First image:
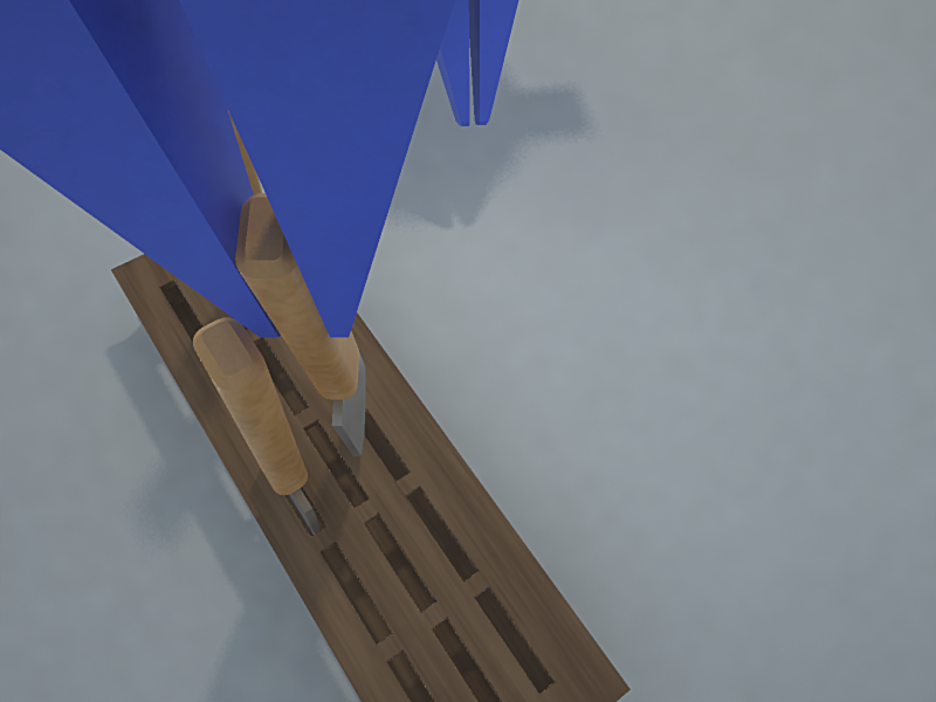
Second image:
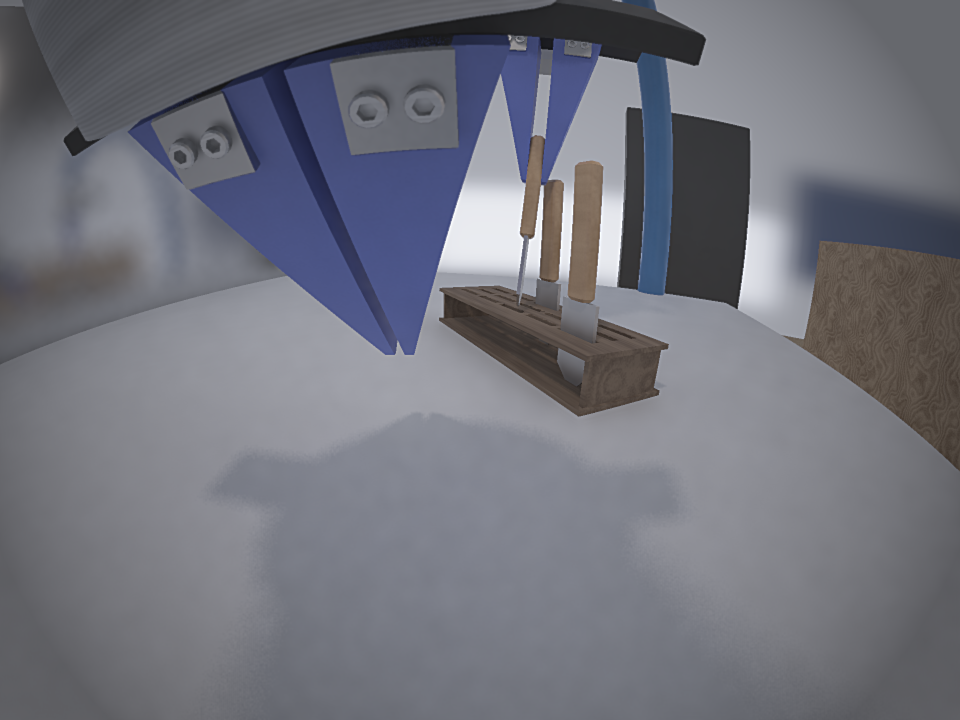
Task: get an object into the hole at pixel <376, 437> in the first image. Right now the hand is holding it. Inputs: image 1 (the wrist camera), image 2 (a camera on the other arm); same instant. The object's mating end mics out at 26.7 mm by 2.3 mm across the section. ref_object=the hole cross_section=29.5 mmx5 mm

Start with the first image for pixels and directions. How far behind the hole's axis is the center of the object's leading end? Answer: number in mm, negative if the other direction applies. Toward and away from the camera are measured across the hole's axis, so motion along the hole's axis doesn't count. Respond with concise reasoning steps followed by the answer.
The first image: tip at (363, 417), hole at (376, 437)
The second image: tip at (517, 305), hole at (511, 308)
Let g be the gap along the axis, d the offset away from the first image's camera, and s the offset to the right in the first image
s ≈ -3.3 mm
In the first image it looks 6.4 mm out along the axis: 0.35 g + 0.94 d + 0.02 s = 6.4
In the second image it looks 1.7 mm out along the axis: 0.98 g - 0.2 d - 0.01 s = 1.7
Solving: g = 2.9 mm, d = 5.8 mm
=> 5.8
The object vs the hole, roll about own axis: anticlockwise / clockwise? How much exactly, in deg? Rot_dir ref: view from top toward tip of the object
35° clockwise
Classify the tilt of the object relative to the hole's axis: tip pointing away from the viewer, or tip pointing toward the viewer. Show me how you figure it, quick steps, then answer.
Tip at (363, 417)
50 mm back along its center line: (336, 365)
If it were straight, that would be at (353, 340)
The difference has a component of 22.5 px toward the viewer
At about 3.7 px/mm, that's 22.5 / 3.7 = 6.1 mm
Its top leans asin(6.1 / 50) = 7° that way, so its tip points away from the viewer
=> Away
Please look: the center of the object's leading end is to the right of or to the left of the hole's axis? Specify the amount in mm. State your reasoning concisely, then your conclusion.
Tip at (363, 417), hole at (376, 437)
Gap along the axis ≈ 2.8 mm
Pushed straight in, it lands at (363, 421)
Its miss has a component of 10.9 px to the left
Scale that way ≈ 3.31 px/mm
Offset = 10.9 / 3.31 = 3.3 mm
=> 3.3 mm left
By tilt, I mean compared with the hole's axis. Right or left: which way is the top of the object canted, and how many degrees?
Left, 5 degrees
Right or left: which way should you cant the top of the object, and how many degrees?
Right, 5 degrees
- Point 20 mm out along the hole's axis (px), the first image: (374, 412)
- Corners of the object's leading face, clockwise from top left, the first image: (362, 400), (365, 400), (364, 435), (360, 435)
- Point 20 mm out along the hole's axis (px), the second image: (513, 278)
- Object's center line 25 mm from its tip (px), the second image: (522, 268)
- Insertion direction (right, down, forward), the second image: [-0.03, 0.94, 0.33]
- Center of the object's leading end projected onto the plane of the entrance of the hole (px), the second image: (517, 310)
